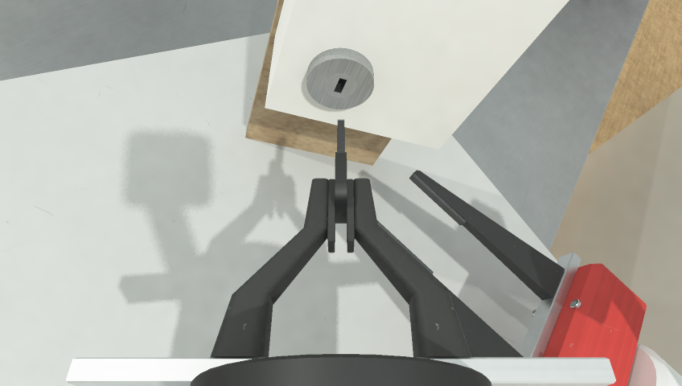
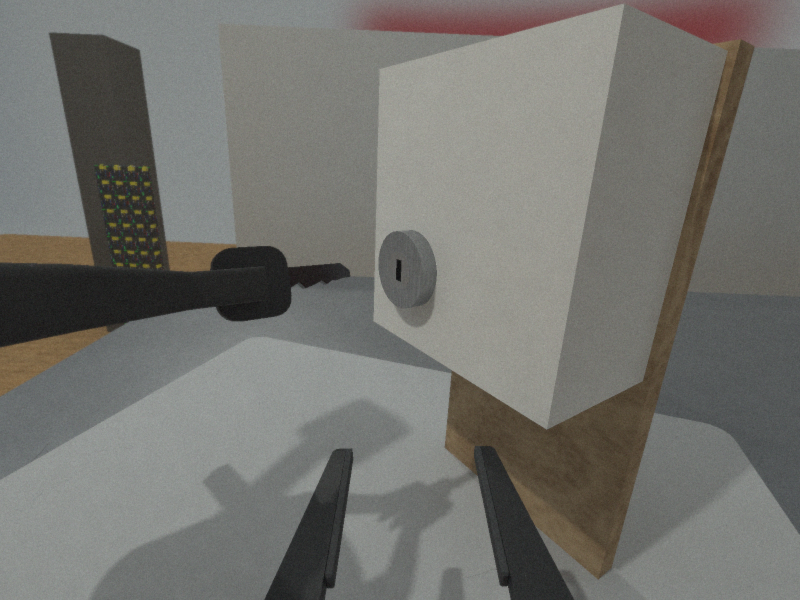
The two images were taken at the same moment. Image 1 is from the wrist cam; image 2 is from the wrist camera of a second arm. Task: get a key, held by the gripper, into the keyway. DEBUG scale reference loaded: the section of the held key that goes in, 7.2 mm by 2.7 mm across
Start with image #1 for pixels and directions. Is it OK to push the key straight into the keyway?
Not yet. Turn the key 19 deg clockwise, as seen from its tail end. Shift the key 1.0 mm away from the camera. Then guide it straight in.
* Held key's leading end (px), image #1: x=341, y=121
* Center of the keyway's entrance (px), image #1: x=340, y=85
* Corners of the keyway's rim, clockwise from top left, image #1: x=339, y=77, x=347, y=79, x=340, y=93, x=333, y=91
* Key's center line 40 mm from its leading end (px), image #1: x=341, y=212
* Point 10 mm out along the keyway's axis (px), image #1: x=340, y=103
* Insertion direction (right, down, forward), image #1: [0.01, -0.84, 0.54]
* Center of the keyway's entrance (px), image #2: x=398, y=270
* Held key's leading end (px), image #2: x=348, y=273
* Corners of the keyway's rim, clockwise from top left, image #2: x=396, y=258, x=401, y=260, x=400, y=281, x=395, y=279
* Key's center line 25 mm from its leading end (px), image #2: x=271, y=281
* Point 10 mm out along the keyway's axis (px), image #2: x=374, y=273
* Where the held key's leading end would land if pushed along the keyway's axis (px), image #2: x=399, y=267
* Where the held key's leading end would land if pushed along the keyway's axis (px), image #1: x=341, y=83
